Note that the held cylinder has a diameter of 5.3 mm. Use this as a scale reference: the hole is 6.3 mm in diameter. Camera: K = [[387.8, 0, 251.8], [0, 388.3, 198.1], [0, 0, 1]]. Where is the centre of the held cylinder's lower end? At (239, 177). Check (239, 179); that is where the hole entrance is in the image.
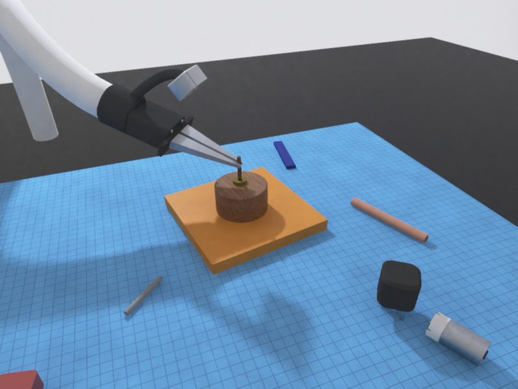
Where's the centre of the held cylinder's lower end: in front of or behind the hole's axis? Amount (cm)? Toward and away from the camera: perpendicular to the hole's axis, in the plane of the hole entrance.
Unclear from this view: somewhere between 0.80 cm in front and 0.40 cm behind. I'd look again from closer, or from another side.
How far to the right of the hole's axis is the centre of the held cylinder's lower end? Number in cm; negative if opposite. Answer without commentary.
-0.01
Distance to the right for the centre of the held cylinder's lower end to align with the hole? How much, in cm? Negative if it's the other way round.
0.01
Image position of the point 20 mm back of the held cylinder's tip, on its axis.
(239, 164)
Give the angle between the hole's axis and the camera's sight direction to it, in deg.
59°
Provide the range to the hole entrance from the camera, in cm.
53.5 cm
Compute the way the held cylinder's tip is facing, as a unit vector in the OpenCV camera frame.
[0.02, 0.83, 0.55]
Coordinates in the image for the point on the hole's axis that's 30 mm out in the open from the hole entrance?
(239, 160)
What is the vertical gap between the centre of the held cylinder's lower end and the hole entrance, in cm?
0.30 cm
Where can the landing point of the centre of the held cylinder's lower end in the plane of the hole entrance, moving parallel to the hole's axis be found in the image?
(239, 179)
